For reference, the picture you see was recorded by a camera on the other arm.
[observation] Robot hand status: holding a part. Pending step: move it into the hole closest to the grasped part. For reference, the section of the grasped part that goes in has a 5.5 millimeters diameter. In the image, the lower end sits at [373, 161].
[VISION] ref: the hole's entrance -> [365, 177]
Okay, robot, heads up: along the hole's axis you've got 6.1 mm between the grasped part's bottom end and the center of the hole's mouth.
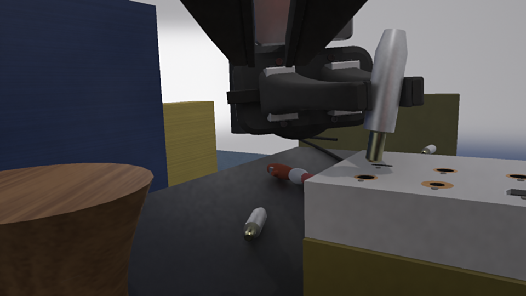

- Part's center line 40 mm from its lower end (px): [392, 42]
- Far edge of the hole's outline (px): [365, 175]
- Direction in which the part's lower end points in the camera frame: [-0.12, 0.98, 0.16]
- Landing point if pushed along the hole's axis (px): [372, 178]
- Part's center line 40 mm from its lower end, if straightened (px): [375, 41]
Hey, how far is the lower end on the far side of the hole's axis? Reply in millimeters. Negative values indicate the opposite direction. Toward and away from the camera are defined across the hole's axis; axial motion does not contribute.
-2
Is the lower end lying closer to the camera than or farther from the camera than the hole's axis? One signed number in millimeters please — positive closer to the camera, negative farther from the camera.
2
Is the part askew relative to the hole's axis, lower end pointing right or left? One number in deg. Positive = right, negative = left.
-8
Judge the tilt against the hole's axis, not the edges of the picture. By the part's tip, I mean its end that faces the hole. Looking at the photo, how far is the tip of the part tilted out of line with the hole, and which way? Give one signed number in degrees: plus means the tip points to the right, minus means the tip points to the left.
-8°
